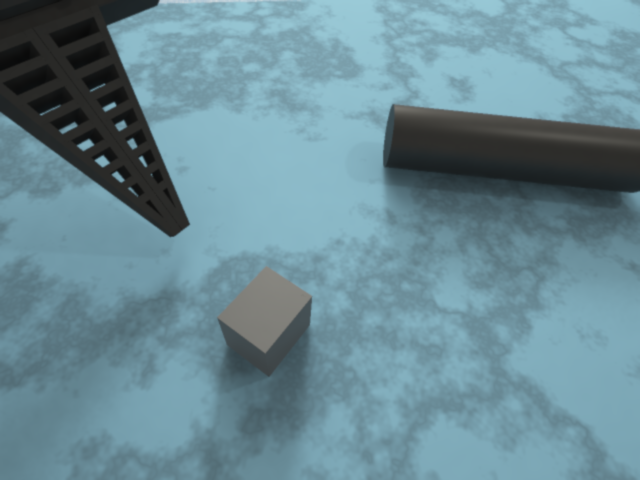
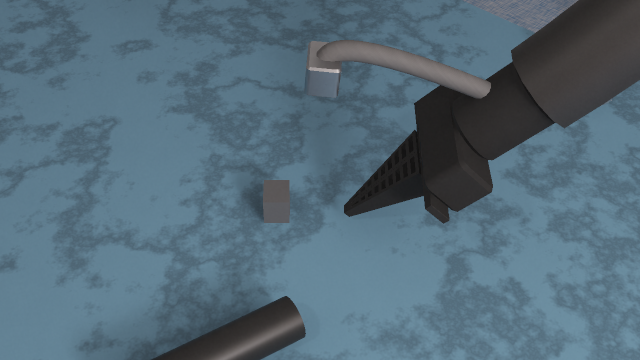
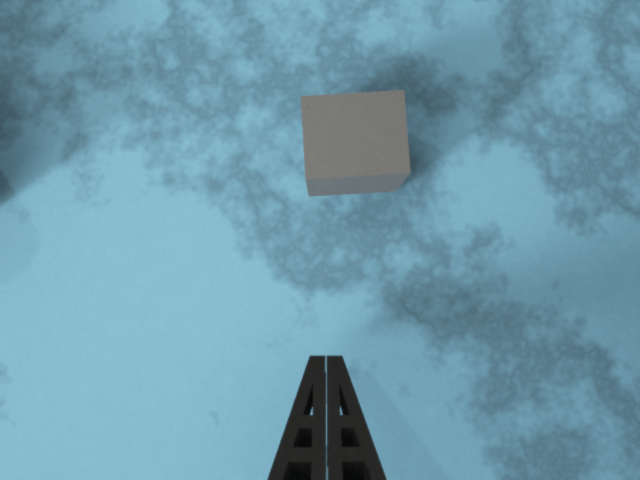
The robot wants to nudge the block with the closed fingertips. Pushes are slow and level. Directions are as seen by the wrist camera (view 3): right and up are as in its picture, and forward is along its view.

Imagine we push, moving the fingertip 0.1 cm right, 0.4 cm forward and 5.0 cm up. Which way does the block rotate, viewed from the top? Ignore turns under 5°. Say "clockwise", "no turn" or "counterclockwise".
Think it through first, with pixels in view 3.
The push goes from (326, 362) to (331, 177).
In view 3, it goes mostly up.
The center of mass is at (352, 147).
The push's line passes left of the center of mass.
Pushing up, left of the center of mass, turns it clockwise.
Answer: clockwise

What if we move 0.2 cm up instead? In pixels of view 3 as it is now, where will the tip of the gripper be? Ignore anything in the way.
(326, 354)

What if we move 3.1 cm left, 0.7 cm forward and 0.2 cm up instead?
(214, 351)

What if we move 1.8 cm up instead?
(326, 296)

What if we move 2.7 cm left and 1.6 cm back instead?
(207, 381)
